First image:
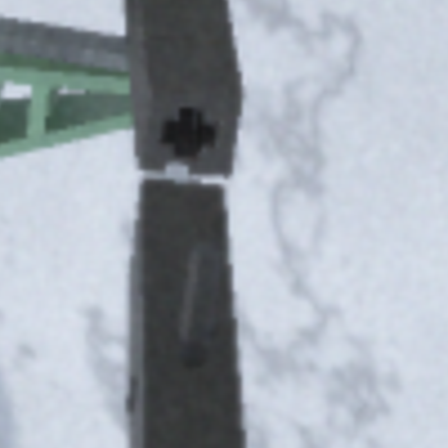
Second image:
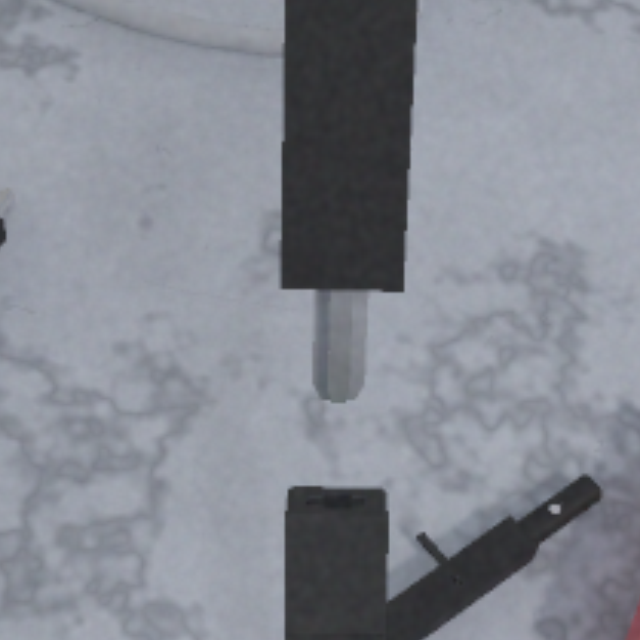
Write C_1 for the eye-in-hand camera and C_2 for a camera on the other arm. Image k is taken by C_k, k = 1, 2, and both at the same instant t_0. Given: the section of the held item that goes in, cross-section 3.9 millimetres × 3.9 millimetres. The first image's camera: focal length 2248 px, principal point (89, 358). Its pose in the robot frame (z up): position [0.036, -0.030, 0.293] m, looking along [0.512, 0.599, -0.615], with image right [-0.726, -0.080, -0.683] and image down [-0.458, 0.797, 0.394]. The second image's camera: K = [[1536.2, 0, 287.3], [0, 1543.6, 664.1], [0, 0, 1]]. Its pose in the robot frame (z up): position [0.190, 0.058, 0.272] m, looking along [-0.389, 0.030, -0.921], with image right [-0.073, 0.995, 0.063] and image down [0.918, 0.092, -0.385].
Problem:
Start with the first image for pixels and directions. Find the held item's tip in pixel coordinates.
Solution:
(174, 178)
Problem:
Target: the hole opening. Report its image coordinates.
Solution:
(190, 133)
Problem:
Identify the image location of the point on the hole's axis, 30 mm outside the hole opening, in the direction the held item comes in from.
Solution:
(214, 322)
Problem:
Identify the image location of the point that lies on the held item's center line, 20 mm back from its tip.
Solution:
(179, 311)
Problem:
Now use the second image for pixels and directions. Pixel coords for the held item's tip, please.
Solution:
(337, 397)
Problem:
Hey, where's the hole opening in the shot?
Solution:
(337, 500)
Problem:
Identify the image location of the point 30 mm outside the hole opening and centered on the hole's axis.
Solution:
(343, 84)
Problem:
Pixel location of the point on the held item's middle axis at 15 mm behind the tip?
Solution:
(344, 186)
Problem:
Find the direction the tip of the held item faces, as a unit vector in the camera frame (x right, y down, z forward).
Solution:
[-0.02, 0.91, 0.42]
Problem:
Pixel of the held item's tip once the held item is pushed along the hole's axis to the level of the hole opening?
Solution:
(336, 507)
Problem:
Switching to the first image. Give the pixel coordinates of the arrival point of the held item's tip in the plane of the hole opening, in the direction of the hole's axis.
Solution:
(169, 131)
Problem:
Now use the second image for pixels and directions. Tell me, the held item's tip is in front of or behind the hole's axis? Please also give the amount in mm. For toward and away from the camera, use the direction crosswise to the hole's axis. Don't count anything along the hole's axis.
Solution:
1.7 mm in front
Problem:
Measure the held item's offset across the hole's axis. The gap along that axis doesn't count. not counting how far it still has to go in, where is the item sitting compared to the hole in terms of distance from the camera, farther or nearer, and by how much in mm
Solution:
nearer, 1.7 mm
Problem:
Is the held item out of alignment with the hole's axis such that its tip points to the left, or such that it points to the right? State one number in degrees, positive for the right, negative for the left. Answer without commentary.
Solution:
-1
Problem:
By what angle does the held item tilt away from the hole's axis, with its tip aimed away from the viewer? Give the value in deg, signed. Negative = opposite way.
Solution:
+2
